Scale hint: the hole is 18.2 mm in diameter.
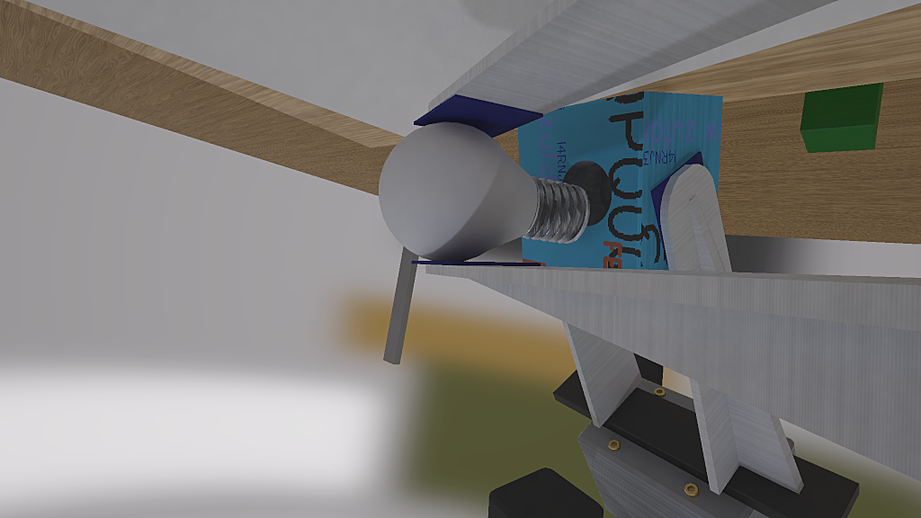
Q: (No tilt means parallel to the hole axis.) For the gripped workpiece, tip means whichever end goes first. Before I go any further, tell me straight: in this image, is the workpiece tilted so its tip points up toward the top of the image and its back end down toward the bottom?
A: No
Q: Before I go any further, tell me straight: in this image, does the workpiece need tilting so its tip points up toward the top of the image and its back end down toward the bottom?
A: Yes
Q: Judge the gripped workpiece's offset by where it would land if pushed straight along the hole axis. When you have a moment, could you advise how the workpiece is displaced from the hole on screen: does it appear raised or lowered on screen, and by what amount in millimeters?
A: Lowered, 5.4 mm
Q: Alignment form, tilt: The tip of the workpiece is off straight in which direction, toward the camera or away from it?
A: The tip is off straight by 10° toward the camera.
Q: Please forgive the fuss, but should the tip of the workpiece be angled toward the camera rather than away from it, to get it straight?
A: No
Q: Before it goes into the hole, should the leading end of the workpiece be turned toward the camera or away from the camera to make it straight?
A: away
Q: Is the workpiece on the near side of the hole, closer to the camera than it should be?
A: No
